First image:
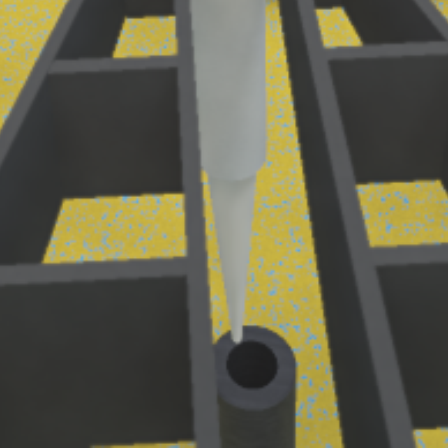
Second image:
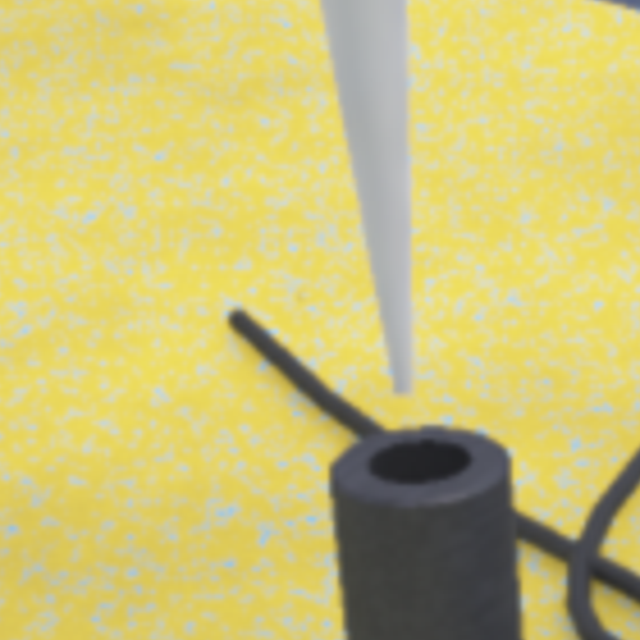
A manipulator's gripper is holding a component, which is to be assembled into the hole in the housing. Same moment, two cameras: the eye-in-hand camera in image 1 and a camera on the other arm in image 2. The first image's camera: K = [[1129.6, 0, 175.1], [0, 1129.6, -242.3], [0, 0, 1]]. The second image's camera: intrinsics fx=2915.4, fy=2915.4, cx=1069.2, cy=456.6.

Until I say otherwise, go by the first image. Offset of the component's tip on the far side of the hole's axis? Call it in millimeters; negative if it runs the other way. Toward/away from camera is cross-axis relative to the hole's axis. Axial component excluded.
-0.4
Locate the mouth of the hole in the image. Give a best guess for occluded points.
[252, 364]
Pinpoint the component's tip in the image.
[237, 338]
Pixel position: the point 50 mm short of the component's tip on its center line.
[229, 105]
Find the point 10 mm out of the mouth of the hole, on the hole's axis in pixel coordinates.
[251, 325]
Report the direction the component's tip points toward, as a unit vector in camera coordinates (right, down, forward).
[0.05, 0.88, 0.47]
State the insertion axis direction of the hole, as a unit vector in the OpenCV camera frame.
[0.04, 0.88, 0.48]
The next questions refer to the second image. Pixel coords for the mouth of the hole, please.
[419, 461]
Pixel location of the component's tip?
[404, 392]
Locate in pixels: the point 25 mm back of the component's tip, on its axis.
[372, 89]
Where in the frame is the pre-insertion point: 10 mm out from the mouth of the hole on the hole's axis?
[409, 347]
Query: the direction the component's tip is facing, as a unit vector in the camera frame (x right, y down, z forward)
[-0.01, 0.90, 0.44]
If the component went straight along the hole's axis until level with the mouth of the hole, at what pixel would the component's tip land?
[411, 474]
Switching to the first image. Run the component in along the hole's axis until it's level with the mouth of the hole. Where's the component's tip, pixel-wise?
[237, 366]
